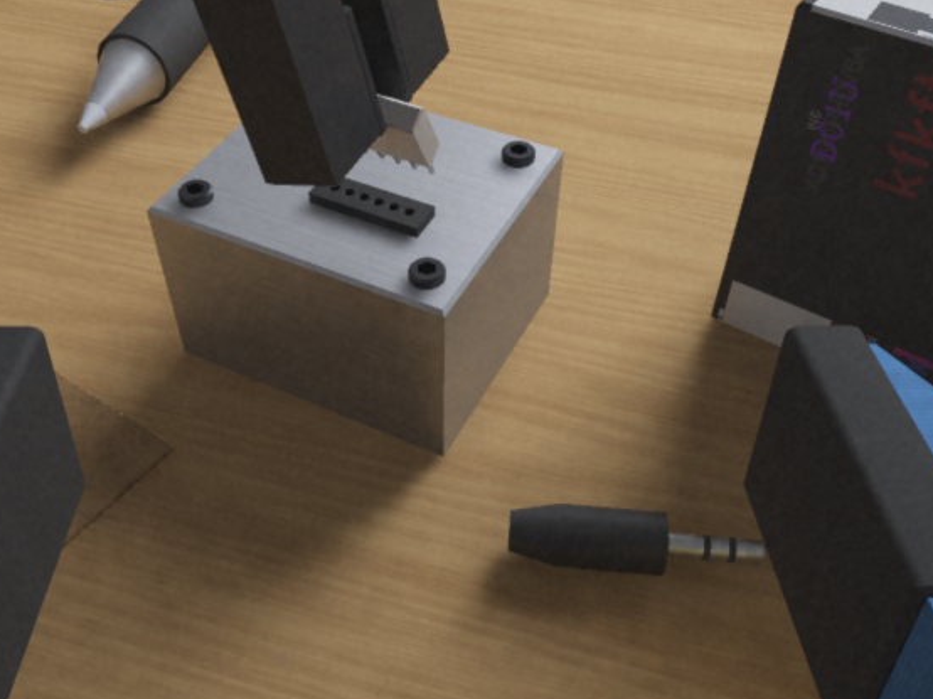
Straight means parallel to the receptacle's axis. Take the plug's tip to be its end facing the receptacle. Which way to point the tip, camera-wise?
Toward the camera.
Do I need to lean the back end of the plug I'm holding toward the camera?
No.
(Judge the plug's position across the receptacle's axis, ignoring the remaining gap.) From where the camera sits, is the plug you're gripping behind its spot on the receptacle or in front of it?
In front
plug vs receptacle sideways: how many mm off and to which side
3.1 mm, right
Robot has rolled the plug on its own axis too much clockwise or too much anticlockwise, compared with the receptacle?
anticlockwise
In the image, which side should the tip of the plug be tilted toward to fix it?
Left
